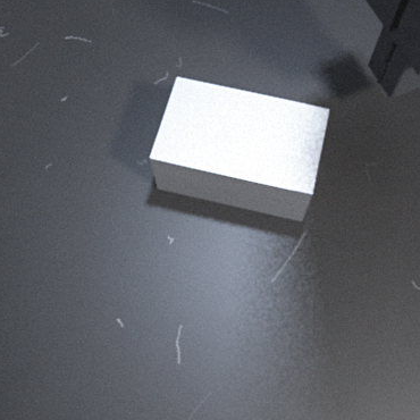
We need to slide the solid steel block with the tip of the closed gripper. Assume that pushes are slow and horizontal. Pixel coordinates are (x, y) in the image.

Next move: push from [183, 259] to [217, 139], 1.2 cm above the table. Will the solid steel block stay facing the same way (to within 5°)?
No
